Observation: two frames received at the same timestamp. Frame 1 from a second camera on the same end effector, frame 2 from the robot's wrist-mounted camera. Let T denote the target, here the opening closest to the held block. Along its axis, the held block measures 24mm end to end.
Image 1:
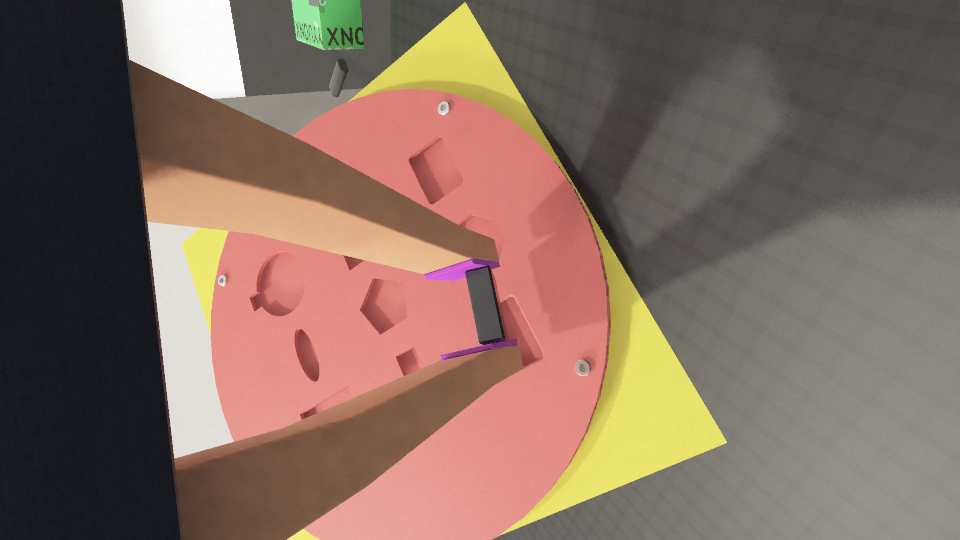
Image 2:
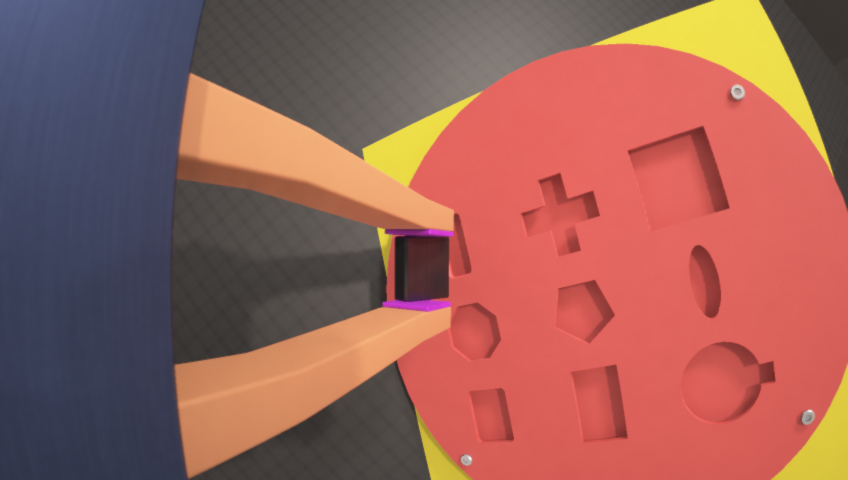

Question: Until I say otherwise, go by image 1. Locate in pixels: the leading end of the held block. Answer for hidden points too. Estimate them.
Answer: (490, 311)

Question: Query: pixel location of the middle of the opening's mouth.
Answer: (516, 331)

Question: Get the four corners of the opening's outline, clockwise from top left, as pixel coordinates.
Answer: (490, 307), (512, 294), (543, 356), (521, 368)

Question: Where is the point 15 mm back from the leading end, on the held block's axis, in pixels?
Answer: (486, 306)

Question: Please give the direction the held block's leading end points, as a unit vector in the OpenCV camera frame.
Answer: [0.11, 0.17, 0.98]

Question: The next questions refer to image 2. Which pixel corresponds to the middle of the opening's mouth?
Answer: (454, 245)

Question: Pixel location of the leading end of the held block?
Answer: (443, 266)

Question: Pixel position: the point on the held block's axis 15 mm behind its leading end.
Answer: (416, 268)

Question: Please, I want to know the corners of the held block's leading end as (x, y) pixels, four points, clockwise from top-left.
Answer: (438, 238), (449, 238), (448, 295), (438, 293)

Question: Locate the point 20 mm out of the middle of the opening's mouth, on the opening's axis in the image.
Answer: (431, 245)

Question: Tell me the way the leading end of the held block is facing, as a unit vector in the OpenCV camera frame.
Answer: [0.79, 0.00, 0.62]

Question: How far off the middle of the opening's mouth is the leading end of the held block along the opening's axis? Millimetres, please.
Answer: 15.2 mm

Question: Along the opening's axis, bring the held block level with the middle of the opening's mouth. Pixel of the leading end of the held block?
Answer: (460, 265)

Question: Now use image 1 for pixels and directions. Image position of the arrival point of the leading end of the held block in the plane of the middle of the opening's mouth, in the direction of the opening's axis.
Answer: (504, 311)

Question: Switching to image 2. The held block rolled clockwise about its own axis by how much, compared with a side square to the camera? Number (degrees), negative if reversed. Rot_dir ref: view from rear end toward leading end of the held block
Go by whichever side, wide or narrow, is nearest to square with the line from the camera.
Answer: 5

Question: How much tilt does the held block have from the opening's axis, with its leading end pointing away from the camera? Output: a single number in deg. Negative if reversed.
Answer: -18

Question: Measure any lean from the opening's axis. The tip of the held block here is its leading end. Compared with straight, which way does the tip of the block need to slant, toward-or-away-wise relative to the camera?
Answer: Away from the camera

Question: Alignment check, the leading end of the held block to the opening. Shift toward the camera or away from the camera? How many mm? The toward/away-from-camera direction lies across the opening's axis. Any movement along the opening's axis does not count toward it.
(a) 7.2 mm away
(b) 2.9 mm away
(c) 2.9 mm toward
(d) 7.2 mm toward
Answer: b

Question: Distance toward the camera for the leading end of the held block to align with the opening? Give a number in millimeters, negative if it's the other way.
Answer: -2.9

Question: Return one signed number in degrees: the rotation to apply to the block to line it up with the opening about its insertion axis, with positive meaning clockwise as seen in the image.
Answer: -15
